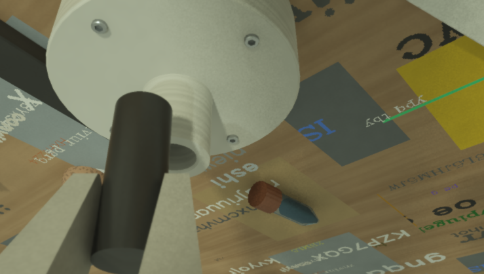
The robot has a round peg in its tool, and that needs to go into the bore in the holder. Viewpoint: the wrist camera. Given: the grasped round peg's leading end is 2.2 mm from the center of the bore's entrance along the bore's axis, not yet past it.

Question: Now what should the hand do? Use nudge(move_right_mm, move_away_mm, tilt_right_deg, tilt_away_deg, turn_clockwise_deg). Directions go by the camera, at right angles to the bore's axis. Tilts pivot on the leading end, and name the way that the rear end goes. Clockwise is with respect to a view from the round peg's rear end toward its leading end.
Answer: nudge(8.7, 23.6, -1, 2, 0)
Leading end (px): (144, 110)
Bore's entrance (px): (171, 159)
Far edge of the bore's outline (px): (169, 171)
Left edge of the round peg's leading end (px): (115, 107)
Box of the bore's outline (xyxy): [146, 144, 196, 172]
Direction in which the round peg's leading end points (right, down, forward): [-0.03, -0.82, 0.57]
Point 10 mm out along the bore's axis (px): (168, 188)
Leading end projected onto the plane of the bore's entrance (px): (145, 104)
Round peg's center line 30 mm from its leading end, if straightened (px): (128, 221)
